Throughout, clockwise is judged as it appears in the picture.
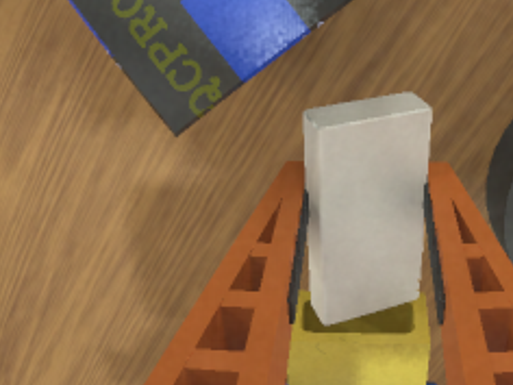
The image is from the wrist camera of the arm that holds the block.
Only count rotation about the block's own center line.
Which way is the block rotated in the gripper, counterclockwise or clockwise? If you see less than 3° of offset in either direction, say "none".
Counterclockwise
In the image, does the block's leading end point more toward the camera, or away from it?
Away
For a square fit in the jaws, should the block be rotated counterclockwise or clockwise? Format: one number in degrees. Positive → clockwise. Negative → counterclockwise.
+24.6
